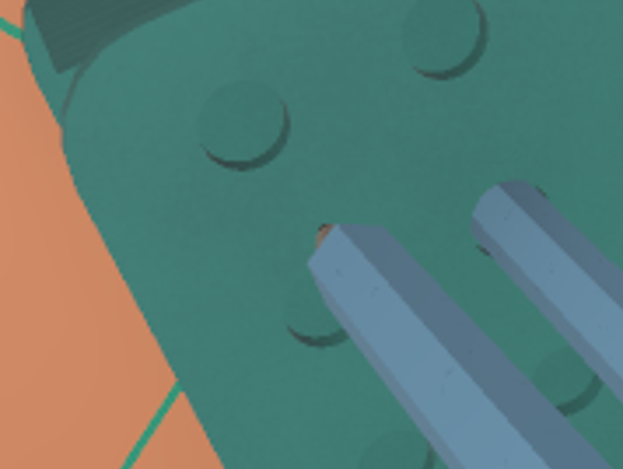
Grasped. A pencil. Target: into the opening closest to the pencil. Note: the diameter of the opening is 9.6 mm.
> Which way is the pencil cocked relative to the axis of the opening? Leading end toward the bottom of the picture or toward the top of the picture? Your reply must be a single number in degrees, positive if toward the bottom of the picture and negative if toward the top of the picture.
3
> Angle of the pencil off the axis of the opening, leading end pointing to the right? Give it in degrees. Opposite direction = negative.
-1
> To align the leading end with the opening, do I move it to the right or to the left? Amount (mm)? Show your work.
Leading end at (323, 228), opening at (244, 126)
Gap along the axis ≈ 16.0 mm
Pushed straight in, it lands at (284, 173)
Its miss has a component of 36.2 px to the right
Scale that way ≈ 9.55 px/mm
Offset = 36.2 / 9.55 = 3.8 mm
=> 3.8 mm left
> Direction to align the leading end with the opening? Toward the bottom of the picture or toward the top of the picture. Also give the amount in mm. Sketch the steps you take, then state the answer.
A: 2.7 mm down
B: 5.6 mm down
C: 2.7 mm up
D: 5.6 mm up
Leading end at (323, 228), opening at (244, 126)
Gap along the axis ≈ 16.0 mm
Pushed straight in, it lands at (284, 173)
Its miss has a component of 51.8 px toward the bottom of the picture
Scale that way ≈ 9.19 px/mm
Offset = 51.8 / 9.19 = 5.6 mm
=> D
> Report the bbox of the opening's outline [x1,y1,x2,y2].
[197, 80, 290, 170]
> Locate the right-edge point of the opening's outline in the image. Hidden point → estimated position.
(290, 120)
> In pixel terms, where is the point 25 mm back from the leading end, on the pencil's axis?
(400, 320)
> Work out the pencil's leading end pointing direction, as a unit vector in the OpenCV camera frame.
[-0.37, -0.41, 0.83]
